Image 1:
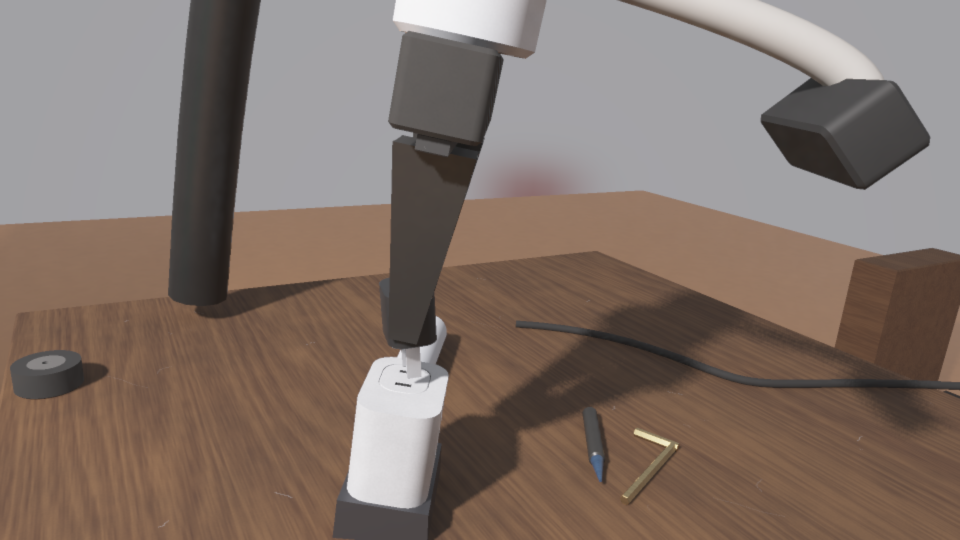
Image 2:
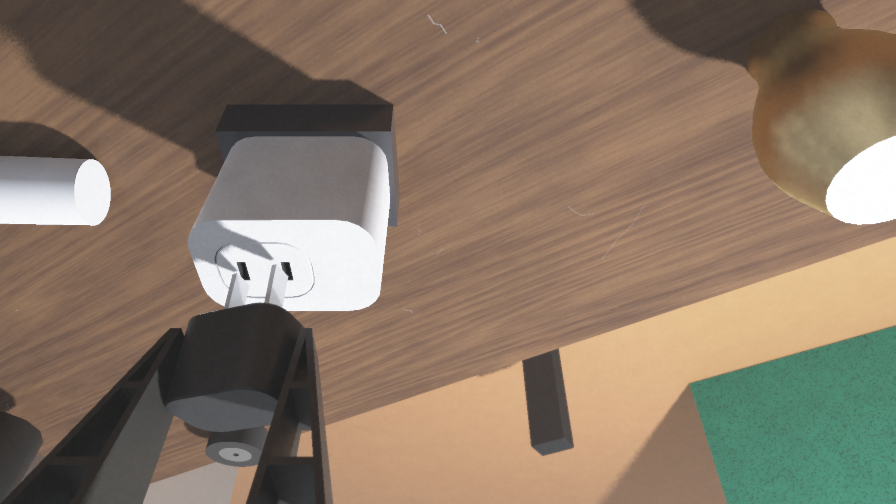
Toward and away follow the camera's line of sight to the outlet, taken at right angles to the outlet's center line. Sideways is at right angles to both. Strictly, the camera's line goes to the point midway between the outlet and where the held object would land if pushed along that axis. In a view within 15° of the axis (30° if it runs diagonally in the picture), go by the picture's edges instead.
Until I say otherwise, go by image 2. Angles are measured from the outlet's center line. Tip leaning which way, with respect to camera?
Toward the camera.
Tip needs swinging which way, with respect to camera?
Away from the camera.
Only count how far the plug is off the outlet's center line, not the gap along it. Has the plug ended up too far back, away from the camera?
No
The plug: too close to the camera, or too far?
Too close
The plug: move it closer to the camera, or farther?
Farther
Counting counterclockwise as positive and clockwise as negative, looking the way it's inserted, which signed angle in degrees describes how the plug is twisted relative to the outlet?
19°
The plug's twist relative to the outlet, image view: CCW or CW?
CCW
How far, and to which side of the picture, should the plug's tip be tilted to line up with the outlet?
5° to the right
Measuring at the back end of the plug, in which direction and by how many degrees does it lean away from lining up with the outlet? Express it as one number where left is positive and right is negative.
-5°
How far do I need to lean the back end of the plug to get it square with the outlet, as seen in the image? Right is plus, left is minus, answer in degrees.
-5°
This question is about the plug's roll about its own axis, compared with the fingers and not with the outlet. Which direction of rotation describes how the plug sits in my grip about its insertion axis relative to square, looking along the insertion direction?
Counterclockwise
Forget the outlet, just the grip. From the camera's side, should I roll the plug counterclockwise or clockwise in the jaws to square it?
clockwise
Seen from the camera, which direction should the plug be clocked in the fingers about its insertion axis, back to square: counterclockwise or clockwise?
clockwise
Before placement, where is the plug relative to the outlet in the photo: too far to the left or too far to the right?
It's too far to the left.
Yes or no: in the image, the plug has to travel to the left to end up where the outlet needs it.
No
